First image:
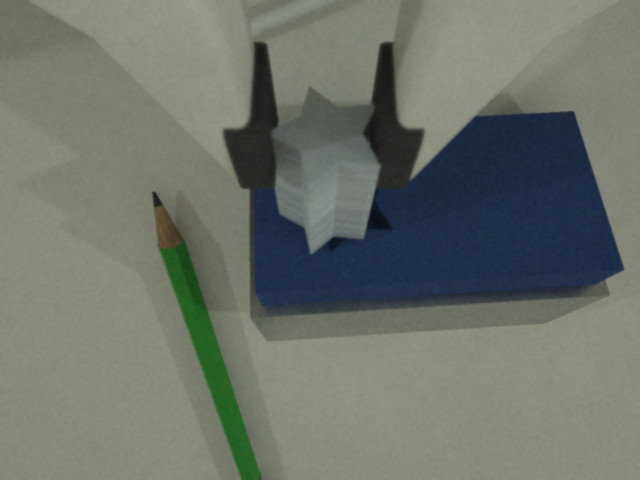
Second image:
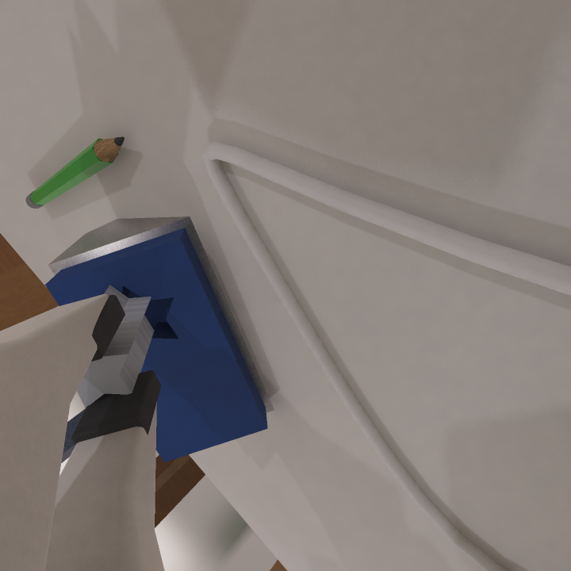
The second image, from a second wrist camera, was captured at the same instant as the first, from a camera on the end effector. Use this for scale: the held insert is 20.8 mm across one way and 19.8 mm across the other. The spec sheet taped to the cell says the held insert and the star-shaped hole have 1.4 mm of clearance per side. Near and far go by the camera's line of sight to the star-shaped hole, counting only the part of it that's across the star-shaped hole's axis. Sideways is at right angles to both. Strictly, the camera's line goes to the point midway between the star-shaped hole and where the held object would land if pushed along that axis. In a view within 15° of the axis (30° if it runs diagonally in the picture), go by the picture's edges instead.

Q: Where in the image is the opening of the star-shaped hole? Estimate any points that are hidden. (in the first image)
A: (344, 202)
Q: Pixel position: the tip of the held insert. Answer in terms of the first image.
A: (325, 214)
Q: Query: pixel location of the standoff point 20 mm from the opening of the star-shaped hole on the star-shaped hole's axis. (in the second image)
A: (127, 355)
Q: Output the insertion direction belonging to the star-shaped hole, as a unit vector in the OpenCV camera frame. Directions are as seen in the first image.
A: [0.00, 0.36, 0.93]
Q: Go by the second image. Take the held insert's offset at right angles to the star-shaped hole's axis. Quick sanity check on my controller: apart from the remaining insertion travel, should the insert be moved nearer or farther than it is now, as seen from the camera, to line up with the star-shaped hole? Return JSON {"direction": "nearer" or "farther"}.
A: {"direction": "farther"}
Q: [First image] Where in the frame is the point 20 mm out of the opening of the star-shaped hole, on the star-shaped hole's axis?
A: (348, 157)
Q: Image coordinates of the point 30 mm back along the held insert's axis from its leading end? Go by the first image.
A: (327, 138)
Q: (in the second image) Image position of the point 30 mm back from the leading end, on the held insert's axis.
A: (95, 371)
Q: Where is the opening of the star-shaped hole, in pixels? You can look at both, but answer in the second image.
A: (142, 320)
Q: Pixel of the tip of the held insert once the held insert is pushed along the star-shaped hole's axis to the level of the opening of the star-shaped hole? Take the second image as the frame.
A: (125, 311)
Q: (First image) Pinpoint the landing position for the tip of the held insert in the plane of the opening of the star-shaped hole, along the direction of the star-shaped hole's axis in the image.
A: (325, 216)
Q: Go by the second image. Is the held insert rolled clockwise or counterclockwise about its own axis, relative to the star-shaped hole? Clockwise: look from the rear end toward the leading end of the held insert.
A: clockwise
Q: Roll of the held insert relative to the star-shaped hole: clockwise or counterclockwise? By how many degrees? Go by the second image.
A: clockwise, 4°
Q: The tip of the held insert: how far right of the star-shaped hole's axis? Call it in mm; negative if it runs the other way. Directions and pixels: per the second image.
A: -6.0
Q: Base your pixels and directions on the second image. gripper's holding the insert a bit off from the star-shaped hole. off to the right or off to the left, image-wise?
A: to the left
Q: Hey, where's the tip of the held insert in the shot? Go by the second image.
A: (124, 313)
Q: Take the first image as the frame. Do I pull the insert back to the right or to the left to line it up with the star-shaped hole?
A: right
